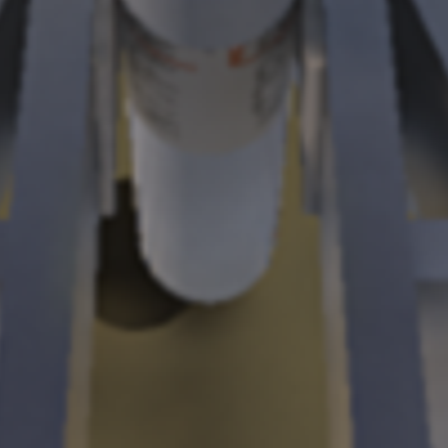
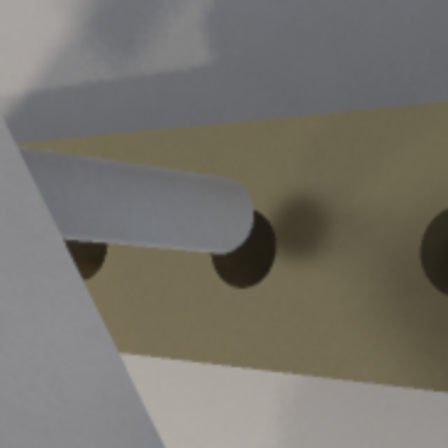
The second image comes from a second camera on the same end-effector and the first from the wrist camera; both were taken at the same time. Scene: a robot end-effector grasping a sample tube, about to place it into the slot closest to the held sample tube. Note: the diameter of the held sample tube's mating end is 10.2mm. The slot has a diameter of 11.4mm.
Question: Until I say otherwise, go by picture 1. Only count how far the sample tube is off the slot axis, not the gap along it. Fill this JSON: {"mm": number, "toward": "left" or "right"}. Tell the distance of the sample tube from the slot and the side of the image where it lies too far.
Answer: {"mm": 5.0, "toward": "right"}
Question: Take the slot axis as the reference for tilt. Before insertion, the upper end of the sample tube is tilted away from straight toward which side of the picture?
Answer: Left
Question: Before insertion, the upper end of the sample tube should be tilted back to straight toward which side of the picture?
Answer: Right
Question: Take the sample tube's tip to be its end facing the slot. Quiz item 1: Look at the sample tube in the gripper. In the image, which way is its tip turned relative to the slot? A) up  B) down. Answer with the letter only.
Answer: B
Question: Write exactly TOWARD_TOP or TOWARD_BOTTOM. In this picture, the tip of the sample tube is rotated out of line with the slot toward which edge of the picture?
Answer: TOWARD_BOTTOM
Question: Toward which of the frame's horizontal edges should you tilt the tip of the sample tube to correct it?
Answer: Toward the top edge
